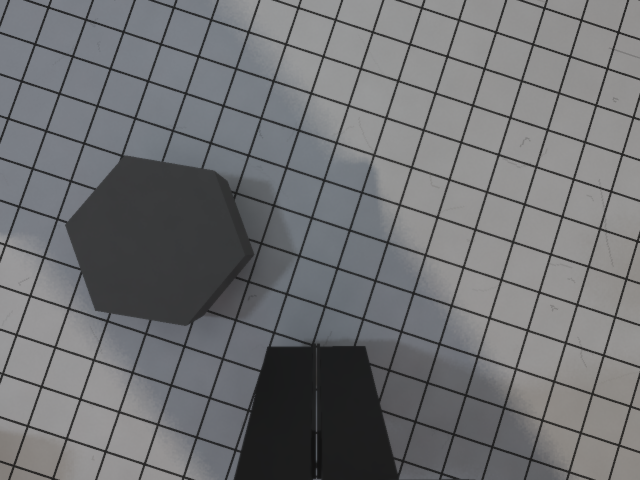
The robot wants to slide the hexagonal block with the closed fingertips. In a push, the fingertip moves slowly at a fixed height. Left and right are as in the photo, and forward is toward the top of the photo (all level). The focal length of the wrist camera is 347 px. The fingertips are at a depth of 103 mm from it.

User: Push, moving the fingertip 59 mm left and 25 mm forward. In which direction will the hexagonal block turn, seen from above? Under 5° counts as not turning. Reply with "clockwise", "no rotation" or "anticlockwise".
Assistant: clockwise

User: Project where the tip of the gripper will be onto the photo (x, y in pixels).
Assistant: (116, 278)

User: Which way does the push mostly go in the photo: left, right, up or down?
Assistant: left

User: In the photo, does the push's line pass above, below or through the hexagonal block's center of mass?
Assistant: Below it
